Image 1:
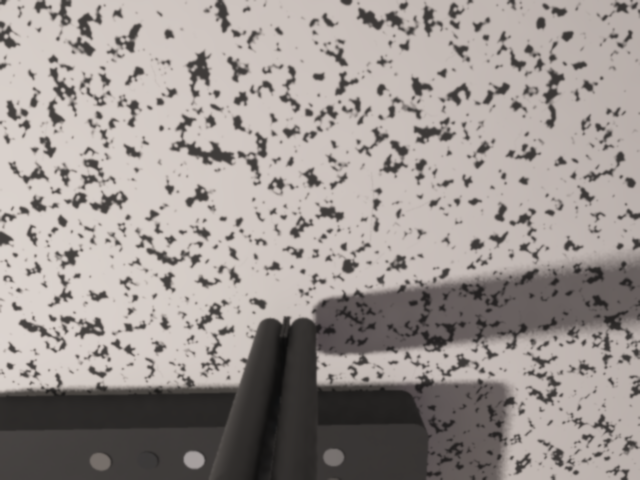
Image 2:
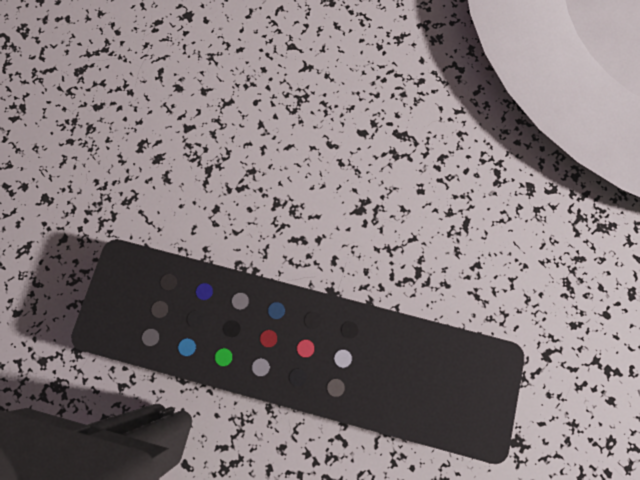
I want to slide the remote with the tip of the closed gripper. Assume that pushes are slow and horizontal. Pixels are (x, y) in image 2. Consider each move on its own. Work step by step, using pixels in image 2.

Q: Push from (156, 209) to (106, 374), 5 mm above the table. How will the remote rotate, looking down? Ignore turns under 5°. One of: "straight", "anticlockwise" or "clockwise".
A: Center of mass: (297, 346)
Looking along the push, its line passes 80 mm right of the center of mass.
Pushing on the right turns it counterclockwise.
Answer: anticlockwise

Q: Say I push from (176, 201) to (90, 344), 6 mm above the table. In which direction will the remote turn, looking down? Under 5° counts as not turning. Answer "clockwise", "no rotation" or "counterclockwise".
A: Center of mass: (297, 346)
Looking along the push, its line passes 82 mm right of the center of mass.
Pushing on the right turns it counterclockwise.
Answer: counterclockwise
